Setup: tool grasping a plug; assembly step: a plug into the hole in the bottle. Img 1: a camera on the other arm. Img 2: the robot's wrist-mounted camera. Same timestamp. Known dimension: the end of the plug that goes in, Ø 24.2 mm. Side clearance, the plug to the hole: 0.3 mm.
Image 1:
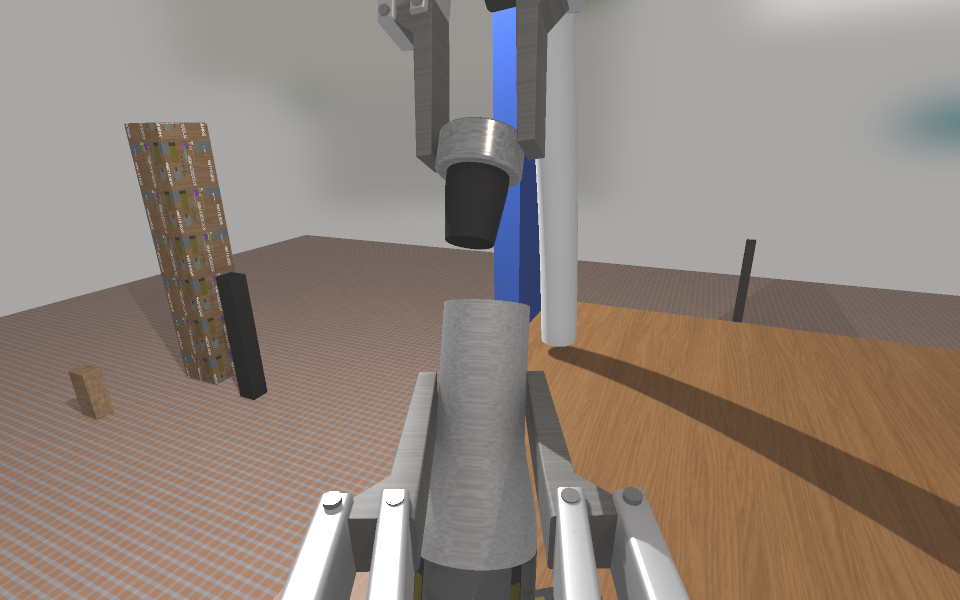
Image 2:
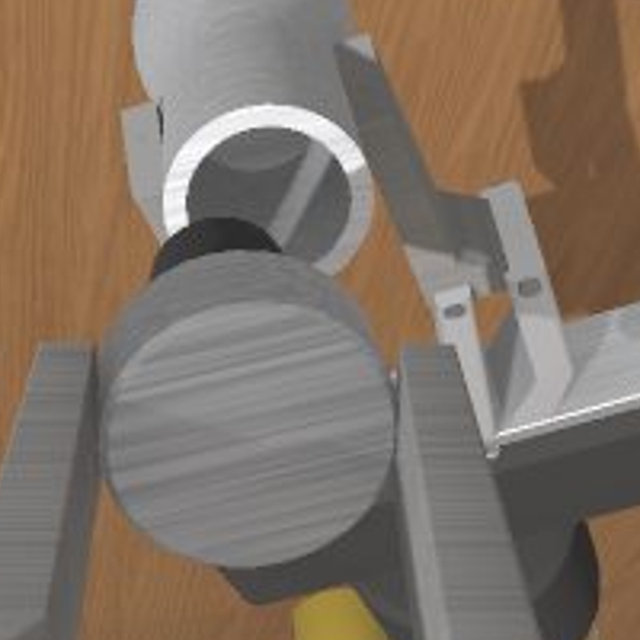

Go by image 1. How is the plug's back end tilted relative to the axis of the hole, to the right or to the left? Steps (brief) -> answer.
Tip at [469, 242]
30 mm back along its center line: [479, 168]
If it were straight, that would be at [474, 167]
The difference has a component of 4.9 px to the right
At about 2.58 px/mm, that's 4.9 / 2.58 = 1.9 mm
Its back end leans asin(1.9 / 30) = 4° that way, so its tip points to the left
Answer: right
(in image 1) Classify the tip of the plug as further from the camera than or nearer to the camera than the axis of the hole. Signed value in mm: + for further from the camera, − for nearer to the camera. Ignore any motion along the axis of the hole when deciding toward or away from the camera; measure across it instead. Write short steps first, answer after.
Image 1: tip at [469, 242], hole at [487, 304]
Image 2: tip at [219, 280], hole at [268, 203]
Let g be the gap along the axis, d the offset away from image 1's camera, and s the offset to the right in image 1
s ≈ -7.9 mm
In image 1 it looks 23.2 mm out along the axis: 0.99 g - 0.11 d = 23.2
In image 2 it looks 9.3 mm out along the axis: 0.42 g - 0.89 d - 0.19 s = 9.3
Solving: g = 23.7 mm, d = 2.4 mm
Answer: 2.4
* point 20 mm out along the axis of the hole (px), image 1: [490, 251]
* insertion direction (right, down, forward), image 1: [-0.06, 0.99, -0.12]
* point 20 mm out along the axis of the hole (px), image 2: [277, 263]
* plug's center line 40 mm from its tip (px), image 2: [250, 432]
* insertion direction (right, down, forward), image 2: [-0.06, -0.39, 0.92]
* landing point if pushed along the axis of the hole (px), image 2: [214, 207]
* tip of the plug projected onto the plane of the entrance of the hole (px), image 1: [465, 304]
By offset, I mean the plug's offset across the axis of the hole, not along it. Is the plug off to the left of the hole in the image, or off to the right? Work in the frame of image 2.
It's off to the left.
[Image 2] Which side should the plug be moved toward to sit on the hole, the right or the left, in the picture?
right
